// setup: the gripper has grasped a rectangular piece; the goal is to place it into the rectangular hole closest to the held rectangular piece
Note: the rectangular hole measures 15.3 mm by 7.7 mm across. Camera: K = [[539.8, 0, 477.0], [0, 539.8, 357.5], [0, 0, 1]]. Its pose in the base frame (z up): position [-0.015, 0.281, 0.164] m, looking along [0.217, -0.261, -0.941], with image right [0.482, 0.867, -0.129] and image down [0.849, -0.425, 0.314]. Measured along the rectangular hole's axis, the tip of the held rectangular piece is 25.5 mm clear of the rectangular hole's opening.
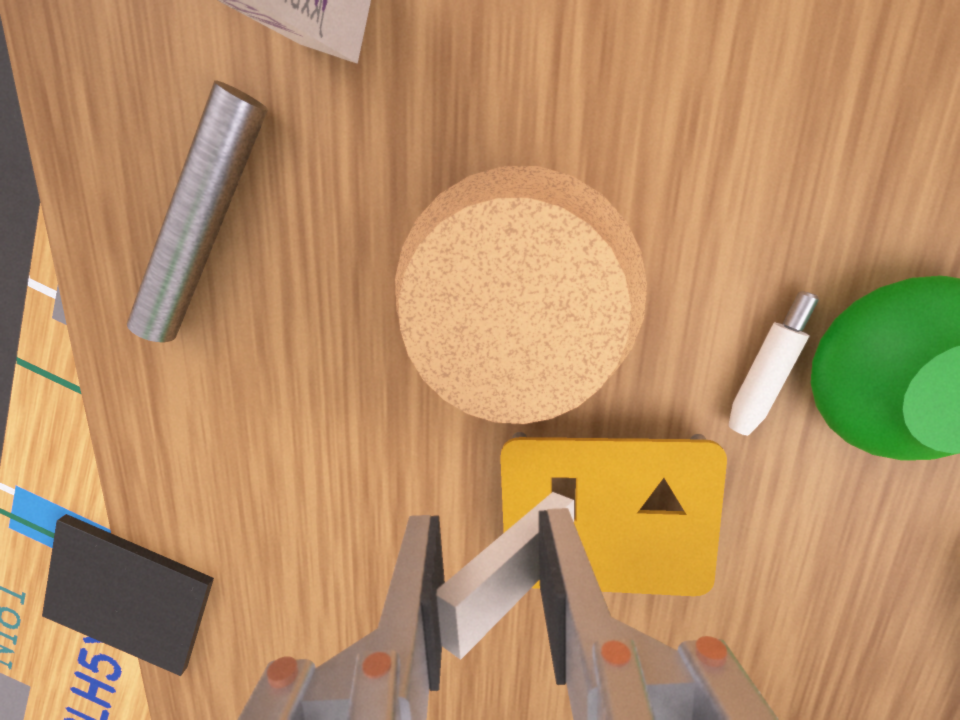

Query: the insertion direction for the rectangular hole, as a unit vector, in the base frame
[0.00, 0.00, -1.00]
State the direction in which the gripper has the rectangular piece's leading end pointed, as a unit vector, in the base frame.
[0.22, 0.50, -0.84]
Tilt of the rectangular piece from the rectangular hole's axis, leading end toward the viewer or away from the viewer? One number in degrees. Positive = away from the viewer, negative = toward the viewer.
-1
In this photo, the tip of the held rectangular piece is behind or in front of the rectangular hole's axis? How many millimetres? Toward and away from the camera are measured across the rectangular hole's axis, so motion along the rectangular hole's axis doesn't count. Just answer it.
10.5 mm in front
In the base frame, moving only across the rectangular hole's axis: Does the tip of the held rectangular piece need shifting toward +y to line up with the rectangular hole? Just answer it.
No
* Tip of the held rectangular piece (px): x=563, y=518
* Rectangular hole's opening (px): x=563, y=499
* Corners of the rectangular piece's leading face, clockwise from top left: x=552, y=492, x=573, y=500, x=573, y=544, x=553, y=535
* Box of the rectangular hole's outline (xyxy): [551, 478, 576, 520]
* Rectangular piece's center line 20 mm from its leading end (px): x=519, y=559
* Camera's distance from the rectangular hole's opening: 18.1 cm
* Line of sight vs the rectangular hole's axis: 33°
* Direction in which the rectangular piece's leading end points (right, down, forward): [0.65, -0.29, 0.70]
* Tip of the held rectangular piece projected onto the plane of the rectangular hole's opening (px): x=561, y=470
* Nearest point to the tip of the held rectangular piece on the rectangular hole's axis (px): x=565, y=550
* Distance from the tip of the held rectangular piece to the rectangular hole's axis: 10.5 mm
